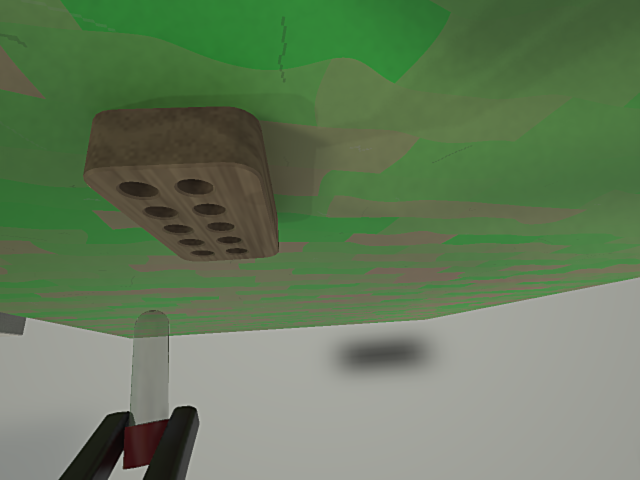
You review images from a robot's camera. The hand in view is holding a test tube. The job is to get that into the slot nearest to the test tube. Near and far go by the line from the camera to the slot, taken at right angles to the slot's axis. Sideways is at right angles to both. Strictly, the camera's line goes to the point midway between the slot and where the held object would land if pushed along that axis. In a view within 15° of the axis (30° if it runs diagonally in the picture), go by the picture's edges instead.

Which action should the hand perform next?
Tilt the test tube's rear end 3 degrees left and 6 degrees away from the camera, pivoting on its tip. Then push it straight in.
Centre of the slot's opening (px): x=161, y=213
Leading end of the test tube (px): x=152, y=310
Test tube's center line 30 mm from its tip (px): x=149, y=424
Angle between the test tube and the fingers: 49 degrees
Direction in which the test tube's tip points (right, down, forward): [-0.17, -0.90, 0.39]
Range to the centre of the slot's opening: 11.9 cm

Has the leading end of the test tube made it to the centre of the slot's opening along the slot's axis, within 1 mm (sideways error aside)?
No
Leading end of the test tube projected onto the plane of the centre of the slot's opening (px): x=160, y=213
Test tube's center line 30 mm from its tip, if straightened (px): x=143, y=424
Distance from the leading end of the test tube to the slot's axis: 0.4 mm
